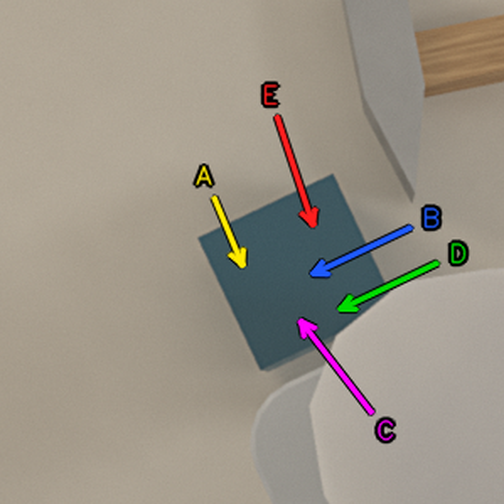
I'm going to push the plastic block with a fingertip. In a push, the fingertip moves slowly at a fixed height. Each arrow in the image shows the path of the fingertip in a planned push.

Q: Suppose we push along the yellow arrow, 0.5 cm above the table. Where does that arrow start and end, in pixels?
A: From [214, 198] to [242, 264]

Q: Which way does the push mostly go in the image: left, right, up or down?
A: down

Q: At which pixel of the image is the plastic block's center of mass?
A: [299, 277]

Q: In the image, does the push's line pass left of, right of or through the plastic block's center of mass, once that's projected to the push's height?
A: Left of it

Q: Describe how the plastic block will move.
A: It slides, and turns counterclockwise by about 15° (seen from above).
